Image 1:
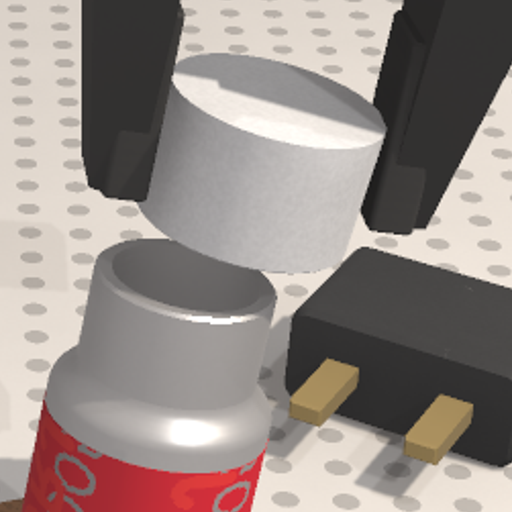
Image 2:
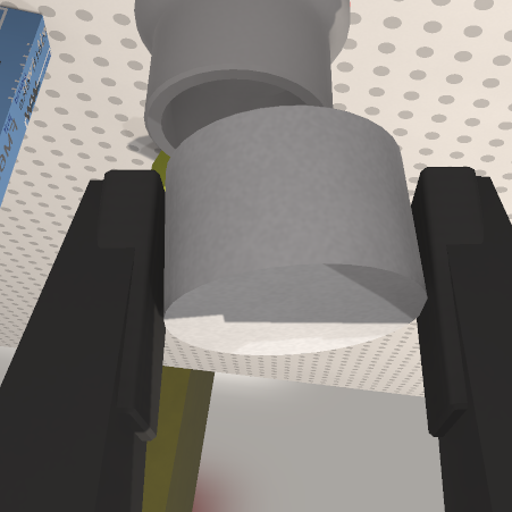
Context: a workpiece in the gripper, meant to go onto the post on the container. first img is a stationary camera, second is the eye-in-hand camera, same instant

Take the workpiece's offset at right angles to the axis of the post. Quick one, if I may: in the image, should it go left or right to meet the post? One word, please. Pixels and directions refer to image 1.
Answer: left
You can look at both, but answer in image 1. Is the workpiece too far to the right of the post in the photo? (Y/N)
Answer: Y
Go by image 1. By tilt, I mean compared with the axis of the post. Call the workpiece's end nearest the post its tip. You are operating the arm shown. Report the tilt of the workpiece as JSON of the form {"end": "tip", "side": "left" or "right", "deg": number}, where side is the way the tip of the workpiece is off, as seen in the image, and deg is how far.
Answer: {"end": "tip", "side": "left", "deg": 4.1}
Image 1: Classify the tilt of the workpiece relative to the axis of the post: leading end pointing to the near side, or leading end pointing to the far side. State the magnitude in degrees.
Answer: far side, 0.5°
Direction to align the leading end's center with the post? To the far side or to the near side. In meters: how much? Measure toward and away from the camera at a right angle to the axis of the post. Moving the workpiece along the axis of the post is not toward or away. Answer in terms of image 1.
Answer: near side, 0.0034 m
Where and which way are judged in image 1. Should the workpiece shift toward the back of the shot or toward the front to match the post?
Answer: Toward the front
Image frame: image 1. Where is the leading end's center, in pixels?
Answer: (239, 222)
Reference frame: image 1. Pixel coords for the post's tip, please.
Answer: (186, 276)
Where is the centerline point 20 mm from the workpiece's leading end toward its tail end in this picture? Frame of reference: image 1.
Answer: (277, 101)
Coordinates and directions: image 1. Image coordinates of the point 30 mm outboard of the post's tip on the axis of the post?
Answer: (226, 92)
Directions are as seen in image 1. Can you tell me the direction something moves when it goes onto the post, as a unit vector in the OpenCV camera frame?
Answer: [-0.11, 0.90, 0.43]
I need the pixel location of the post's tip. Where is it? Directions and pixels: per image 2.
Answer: (239, 129)
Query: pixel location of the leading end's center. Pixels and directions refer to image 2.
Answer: (284, 174)
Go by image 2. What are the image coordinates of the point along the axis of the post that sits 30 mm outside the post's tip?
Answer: (232, 326)
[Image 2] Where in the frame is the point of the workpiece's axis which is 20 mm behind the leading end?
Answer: (296, 313)
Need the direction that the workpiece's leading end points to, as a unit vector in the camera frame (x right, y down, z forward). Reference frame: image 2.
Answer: [-0.08, -0.87, 0.49]
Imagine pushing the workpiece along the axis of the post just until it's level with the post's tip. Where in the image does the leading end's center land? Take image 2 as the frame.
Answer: (284, 120)
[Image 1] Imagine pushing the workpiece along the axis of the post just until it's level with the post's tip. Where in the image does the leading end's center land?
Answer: (227, 276)
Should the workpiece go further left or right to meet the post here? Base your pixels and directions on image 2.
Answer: left
